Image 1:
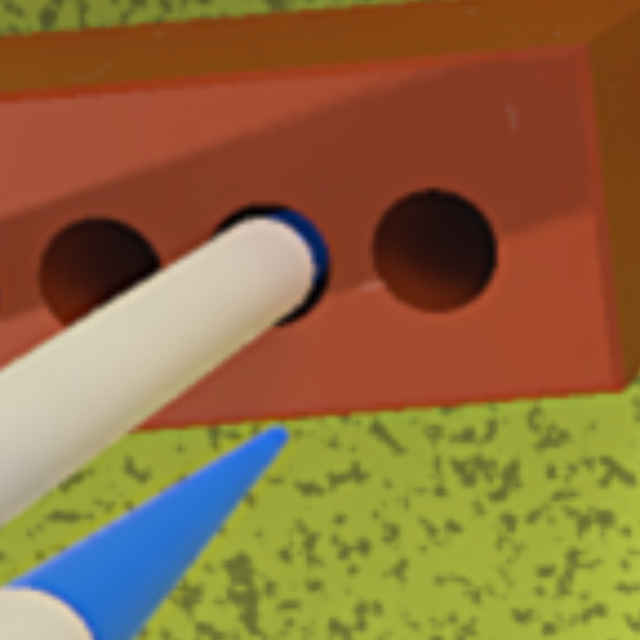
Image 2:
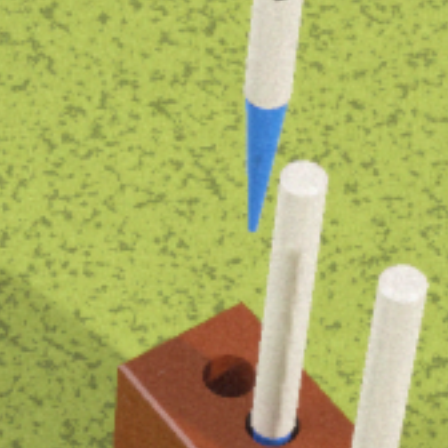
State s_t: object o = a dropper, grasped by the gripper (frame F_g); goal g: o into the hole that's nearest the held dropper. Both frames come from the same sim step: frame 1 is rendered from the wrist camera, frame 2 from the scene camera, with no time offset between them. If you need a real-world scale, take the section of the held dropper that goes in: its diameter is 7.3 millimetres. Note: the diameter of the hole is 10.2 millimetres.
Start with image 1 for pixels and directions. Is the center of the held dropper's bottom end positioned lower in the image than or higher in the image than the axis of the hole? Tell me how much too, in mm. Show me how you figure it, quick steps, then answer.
Tip at (277, 437), hole at (435, 251)
Gap along the axis ≈ 38.7 mm
Pushed straight in, it lands at (452, 282)
Its miss has a component of 31.1 px toward the bottom of the picture
Scale that way ≈ 12.24 px/mm
Offset = 31.1 / 12.24 = 2.5 mm
=> 2.5 mm lower
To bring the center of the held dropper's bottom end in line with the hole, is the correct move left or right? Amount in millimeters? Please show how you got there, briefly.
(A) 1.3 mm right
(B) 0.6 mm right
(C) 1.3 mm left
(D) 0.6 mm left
Tip at (277, 437), hole at (435, 251)
Gap along the axis ≈ 38.7 mm
Pushed straight in, it lands at (452, 282)
Its miss has a component of 16.6 px right
Scale that way ≈ 12.43 px/mm
Offset = 16.6 / 12.43 = 1.3 mm
=> C
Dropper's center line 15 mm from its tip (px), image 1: (182, 520)
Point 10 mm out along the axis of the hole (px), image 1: (395, 283)
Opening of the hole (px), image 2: (229, 376)
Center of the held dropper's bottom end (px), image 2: (252, 229)
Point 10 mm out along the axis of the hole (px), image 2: (233, 342)
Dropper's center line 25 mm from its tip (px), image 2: (263, 132)
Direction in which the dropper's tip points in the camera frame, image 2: [0.00, 0.56, 0.83]
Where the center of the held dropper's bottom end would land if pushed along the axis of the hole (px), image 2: (237, 366)
